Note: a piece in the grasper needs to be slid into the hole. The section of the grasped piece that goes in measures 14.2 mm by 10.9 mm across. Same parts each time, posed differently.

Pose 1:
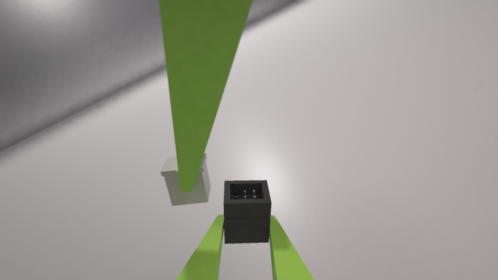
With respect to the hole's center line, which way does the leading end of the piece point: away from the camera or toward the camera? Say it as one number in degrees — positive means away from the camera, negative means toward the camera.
-2

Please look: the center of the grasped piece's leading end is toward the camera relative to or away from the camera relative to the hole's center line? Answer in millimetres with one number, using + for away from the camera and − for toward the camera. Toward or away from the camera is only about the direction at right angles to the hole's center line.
-6.4

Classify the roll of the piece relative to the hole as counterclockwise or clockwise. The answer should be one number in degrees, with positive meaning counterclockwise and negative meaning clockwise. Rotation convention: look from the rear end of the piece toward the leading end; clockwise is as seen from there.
-1

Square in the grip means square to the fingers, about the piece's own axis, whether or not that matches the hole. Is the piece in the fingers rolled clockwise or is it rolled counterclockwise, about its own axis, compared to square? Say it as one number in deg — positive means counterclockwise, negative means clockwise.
2

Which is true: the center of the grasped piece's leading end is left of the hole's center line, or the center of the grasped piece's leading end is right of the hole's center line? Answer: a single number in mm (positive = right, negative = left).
-23.1

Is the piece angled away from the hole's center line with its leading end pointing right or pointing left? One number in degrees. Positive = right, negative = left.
7
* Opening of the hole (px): [246, 191]
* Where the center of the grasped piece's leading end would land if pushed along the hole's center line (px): [192, 203]

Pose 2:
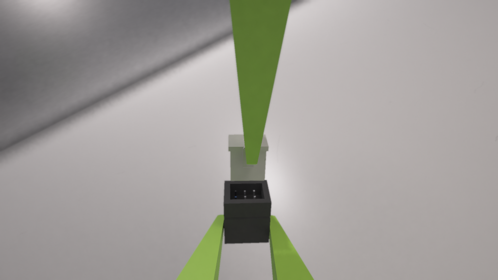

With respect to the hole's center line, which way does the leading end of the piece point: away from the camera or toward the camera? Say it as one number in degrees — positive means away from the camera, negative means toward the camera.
0

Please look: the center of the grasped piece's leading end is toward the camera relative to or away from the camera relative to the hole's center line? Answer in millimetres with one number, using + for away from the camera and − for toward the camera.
0.0

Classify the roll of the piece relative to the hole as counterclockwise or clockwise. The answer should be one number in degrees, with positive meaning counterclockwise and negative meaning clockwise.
0

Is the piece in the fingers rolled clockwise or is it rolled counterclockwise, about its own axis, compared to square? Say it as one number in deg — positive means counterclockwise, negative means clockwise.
0

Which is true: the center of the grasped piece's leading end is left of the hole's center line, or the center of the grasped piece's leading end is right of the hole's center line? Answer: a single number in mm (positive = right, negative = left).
0.0

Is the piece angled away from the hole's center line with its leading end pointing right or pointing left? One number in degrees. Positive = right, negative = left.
0
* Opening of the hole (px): [246, 191]
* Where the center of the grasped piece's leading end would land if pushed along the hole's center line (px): [246, 191]

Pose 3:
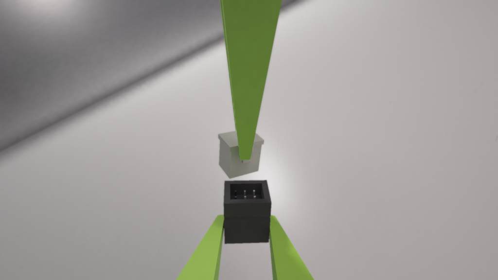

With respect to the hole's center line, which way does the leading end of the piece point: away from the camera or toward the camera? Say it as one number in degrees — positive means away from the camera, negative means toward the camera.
4

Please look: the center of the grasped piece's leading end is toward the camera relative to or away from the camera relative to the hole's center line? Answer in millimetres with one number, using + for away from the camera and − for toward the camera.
4.4

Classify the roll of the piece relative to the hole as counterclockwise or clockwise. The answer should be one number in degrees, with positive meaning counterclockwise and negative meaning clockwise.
26

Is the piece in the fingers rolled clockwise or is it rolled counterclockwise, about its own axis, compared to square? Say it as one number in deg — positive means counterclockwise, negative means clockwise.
23

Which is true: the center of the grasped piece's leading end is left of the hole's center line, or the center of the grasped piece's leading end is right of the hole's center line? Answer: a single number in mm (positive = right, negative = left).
-3.8

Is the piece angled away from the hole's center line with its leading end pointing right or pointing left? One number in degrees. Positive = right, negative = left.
-4
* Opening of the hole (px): [246, 191]
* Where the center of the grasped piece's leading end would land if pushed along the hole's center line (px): [238, 185]

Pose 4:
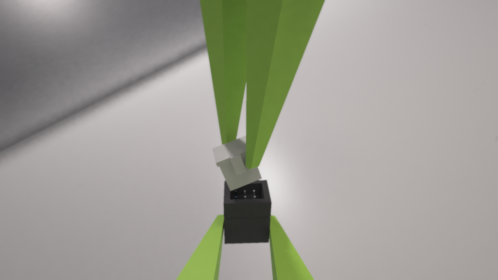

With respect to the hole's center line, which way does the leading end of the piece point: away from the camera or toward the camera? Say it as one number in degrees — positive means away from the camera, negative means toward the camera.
7

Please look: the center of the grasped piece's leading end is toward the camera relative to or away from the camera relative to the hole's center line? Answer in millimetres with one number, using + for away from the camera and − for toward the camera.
0.7

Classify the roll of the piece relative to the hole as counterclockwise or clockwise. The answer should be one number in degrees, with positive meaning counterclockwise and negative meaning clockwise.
10

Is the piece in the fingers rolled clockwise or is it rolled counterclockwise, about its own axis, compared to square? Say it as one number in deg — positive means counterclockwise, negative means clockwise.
-24

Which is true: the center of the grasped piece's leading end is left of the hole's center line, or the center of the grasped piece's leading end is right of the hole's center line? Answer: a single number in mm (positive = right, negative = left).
-1.4

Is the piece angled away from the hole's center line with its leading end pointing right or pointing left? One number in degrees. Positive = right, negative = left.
18
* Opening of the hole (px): [246, 191]
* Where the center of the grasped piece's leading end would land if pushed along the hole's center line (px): [243, 190]

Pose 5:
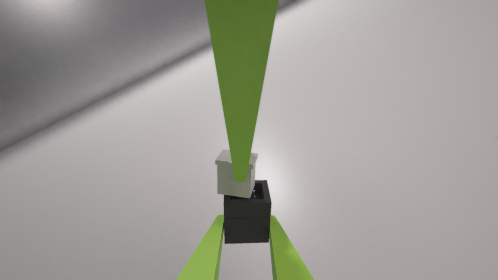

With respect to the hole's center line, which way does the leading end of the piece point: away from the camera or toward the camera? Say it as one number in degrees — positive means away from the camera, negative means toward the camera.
-5

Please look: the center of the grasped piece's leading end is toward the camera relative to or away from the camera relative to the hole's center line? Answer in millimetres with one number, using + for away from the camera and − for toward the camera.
-0.6

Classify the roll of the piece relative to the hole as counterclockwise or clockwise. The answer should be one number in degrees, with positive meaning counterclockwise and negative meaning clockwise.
-15

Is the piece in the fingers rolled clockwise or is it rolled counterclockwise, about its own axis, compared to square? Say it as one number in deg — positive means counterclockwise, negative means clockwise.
-15

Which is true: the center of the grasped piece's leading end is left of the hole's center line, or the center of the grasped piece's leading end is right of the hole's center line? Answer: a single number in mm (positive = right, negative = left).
-4.5

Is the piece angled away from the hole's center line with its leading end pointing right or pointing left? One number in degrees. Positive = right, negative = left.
-1
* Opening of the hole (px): [246, 191]
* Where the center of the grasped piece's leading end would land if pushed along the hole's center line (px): [236, 191]

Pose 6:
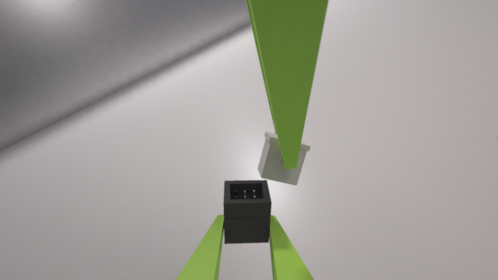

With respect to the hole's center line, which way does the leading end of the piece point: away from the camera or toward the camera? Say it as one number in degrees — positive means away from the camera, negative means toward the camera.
-16

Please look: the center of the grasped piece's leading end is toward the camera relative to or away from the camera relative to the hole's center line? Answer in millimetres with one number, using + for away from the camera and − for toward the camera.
-7.8

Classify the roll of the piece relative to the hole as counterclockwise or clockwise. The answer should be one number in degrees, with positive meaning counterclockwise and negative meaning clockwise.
0

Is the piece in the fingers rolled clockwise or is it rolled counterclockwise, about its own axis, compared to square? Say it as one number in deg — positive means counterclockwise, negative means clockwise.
-5

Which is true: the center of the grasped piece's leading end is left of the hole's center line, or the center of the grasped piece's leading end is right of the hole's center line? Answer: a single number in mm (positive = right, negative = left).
12.1

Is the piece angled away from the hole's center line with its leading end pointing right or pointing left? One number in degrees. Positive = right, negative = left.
-12
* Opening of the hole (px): [246, 191]
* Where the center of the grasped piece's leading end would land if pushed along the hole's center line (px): [274, 203]

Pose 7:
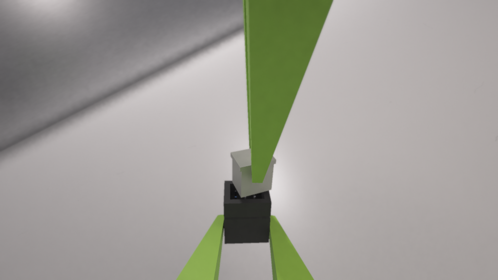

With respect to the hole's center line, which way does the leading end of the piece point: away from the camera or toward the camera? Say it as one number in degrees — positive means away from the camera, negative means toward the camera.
5

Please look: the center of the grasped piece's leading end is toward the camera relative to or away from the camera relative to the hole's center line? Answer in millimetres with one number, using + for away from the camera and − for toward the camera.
0.2

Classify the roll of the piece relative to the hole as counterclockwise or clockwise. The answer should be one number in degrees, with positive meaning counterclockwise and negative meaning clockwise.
19

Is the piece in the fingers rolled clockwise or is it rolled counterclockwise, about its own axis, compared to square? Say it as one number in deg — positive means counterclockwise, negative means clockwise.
19

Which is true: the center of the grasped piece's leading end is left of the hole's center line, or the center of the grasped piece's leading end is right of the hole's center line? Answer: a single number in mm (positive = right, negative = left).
2.1

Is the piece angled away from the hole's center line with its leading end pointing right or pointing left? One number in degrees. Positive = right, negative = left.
-1
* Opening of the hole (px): [246, 191]
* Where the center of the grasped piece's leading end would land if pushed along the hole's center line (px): [251, 190]

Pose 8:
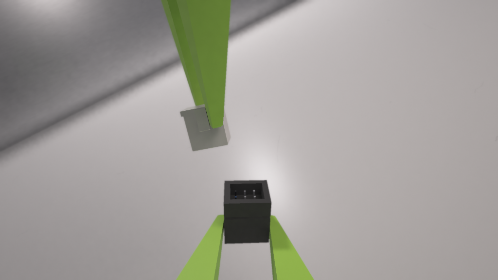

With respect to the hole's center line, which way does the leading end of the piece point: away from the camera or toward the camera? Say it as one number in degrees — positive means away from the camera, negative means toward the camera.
-12

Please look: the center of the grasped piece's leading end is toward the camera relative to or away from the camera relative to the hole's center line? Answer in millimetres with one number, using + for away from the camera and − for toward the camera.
0.0

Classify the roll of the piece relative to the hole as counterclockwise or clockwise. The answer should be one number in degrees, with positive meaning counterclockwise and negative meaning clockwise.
-4

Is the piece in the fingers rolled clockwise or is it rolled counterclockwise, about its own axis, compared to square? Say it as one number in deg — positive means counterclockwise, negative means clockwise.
-25

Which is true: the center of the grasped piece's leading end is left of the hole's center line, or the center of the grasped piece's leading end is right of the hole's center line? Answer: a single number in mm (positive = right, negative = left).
-14.2

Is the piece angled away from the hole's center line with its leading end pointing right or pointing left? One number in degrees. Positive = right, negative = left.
12
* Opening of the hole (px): [246, 191]
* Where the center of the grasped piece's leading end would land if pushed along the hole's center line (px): [214, 191]
